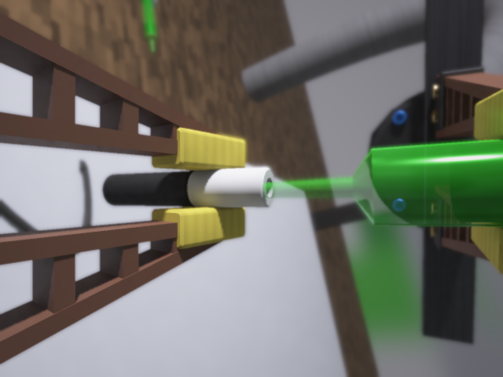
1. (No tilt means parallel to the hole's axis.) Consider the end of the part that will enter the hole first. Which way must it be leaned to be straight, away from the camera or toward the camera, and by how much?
Away from the camera, 2°
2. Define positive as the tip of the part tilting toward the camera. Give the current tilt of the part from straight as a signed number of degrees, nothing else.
2
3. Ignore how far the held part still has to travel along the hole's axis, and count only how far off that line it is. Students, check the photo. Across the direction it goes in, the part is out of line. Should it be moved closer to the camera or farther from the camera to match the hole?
Farther
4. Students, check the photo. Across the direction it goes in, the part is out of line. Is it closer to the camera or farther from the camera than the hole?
Closer
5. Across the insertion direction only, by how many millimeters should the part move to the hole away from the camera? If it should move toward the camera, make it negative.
+4.1 mm
